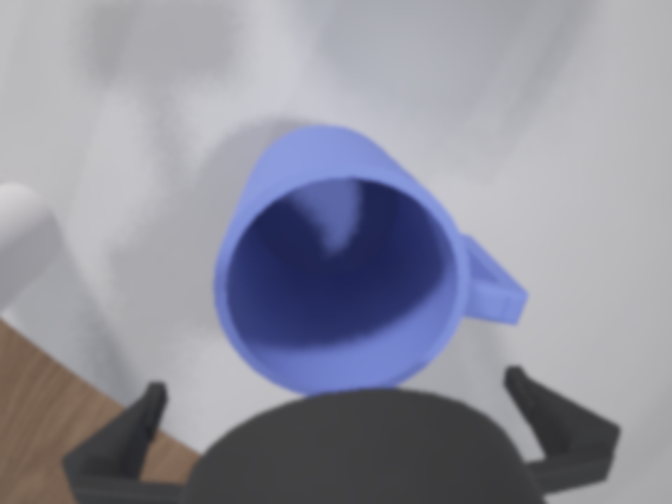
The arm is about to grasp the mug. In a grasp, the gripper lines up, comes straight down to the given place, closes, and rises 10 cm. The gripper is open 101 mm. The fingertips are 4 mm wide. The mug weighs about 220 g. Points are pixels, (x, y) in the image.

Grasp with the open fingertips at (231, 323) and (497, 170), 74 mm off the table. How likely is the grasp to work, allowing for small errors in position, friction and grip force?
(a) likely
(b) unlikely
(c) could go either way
a
